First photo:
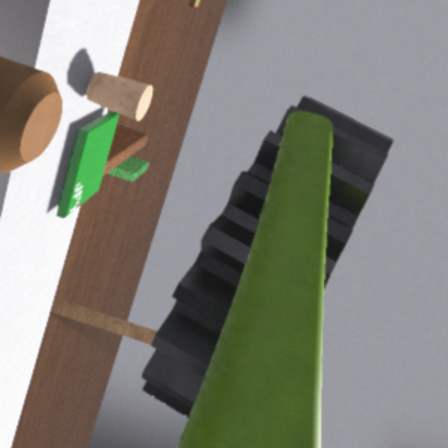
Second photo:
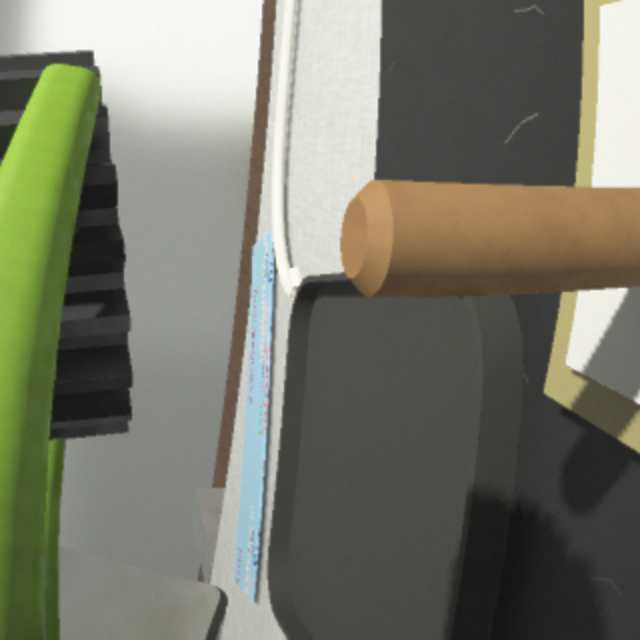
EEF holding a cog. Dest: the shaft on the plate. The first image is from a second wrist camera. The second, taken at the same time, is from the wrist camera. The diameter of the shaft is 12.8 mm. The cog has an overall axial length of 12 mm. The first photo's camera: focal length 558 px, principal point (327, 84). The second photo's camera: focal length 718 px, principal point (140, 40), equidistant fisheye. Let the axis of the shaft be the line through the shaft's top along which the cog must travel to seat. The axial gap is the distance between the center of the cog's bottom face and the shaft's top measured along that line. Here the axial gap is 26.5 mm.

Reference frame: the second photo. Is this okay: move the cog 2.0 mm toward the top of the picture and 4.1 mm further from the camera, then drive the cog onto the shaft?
Not yet. Swing the cog's tail end 10.4° toward the top of the picture and 4.9° further from the camera, pivoting on its leading end. Then make that move, and push it straight on.
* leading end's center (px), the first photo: (238, 233)
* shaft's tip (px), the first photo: (42, 127)
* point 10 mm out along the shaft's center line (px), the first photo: (121, 153)
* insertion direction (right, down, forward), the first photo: [-0.95, -0.32, -0.02]
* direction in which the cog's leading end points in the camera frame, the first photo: [-0.89, -0.44, 0.12]
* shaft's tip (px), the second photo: (353, 237)
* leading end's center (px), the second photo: (103, 241)
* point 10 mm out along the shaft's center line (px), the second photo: (263, 233)
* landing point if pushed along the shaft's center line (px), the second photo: (365, 256)
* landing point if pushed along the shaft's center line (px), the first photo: (27, 163)
